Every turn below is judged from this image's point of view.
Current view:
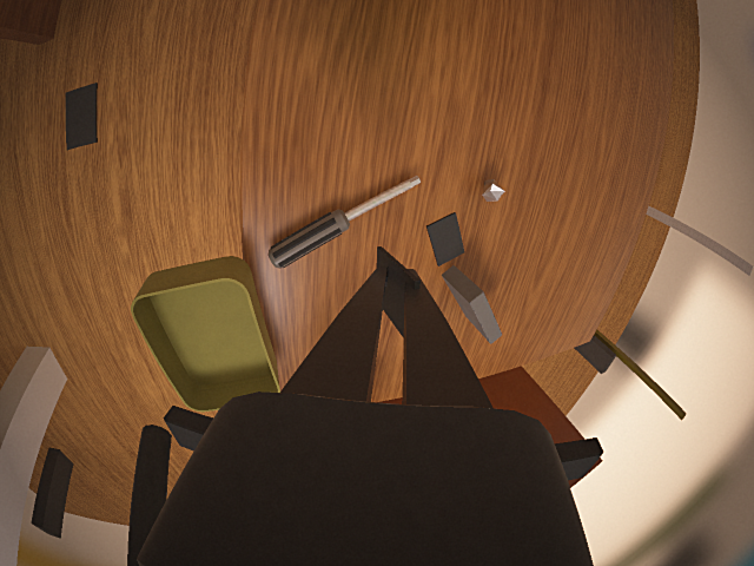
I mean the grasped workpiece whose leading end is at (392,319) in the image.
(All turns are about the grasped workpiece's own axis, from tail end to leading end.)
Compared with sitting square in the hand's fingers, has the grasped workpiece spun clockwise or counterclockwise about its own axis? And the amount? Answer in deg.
24° counterclockwise
